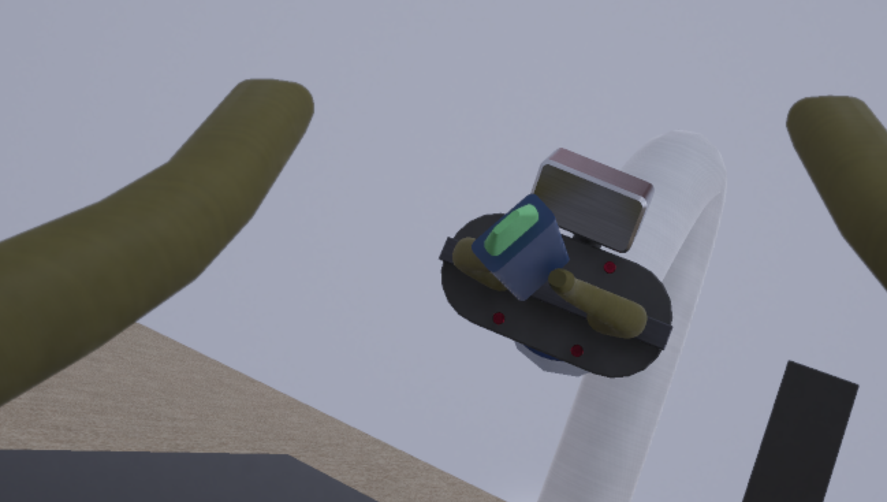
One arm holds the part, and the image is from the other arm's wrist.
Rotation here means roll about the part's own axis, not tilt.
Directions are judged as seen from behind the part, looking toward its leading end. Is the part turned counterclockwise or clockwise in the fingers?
counterclockwise
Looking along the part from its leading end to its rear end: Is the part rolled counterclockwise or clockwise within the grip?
clockwise
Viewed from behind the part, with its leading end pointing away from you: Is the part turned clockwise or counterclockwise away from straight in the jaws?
counterclockwise
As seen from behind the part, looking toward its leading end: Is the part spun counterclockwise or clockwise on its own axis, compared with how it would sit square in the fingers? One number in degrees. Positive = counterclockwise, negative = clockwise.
26.5
